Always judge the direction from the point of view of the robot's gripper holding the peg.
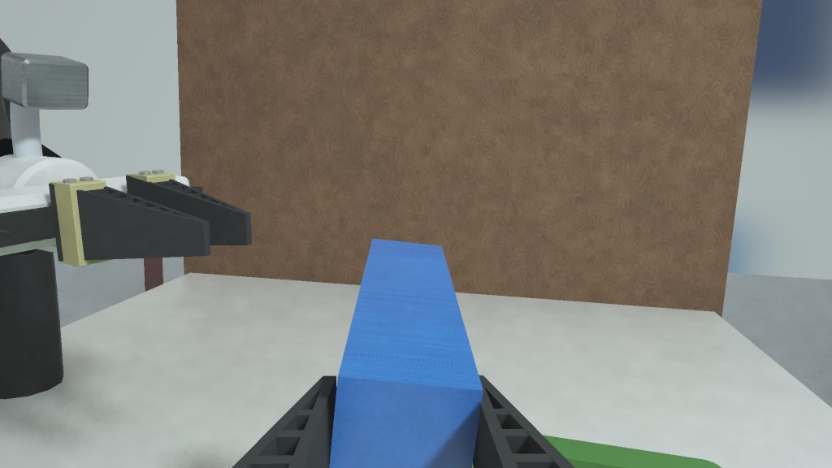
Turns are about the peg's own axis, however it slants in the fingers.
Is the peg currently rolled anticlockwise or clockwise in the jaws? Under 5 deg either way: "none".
Clockwise
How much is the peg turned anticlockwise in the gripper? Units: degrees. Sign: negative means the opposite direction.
-6.2
